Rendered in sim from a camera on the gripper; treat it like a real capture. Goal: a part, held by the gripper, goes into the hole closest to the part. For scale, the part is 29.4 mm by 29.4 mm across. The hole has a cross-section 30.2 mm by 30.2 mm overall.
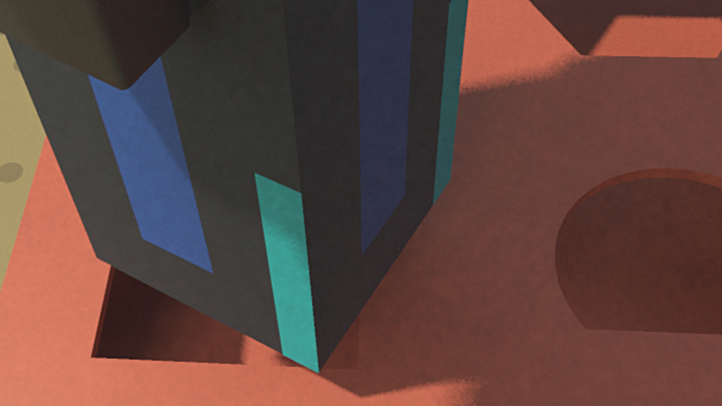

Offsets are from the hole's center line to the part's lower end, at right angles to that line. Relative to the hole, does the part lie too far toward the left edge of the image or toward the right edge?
It lies too far toward the right edge.
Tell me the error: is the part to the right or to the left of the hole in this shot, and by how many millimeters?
To the right, 5.1 millimeters
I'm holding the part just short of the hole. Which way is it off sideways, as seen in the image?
Right.
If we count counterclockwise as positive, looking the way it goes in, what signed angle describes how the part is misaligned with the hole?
-28°
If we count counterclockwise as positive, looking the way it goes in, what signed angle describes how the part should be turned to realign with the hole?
28°
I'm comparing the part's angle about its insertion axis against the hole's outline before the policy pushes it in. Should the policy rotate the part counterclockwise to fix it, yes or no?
Yes.
